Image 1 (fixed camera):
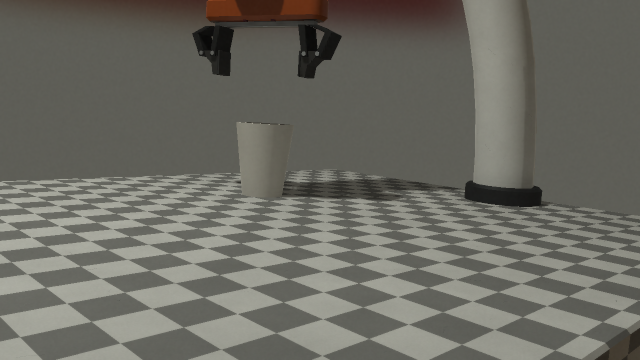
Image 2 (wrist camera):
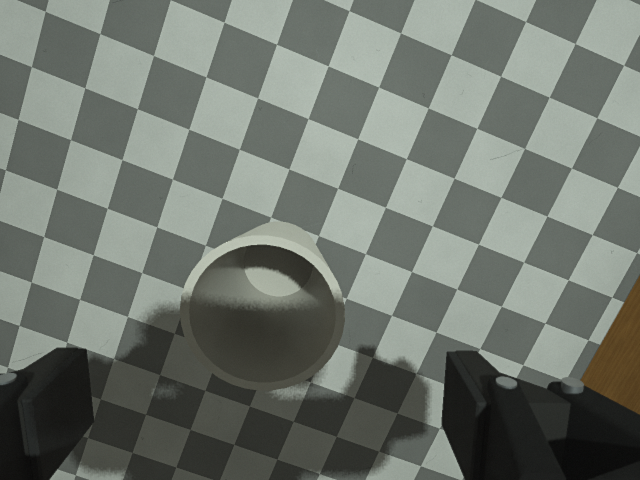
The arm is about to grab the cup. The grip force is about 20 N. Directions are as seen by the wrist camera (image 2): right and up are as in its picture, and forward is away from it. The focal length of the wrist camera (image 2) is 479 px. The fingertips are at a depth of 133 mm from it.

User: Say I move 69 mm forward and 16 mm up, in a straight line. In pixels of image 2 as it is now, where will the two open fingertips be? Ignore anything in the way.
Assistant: [168, 298] and [400, 300]

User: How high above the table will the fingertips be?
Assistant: 59 mm

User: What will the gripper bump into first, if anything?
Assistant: Nothing
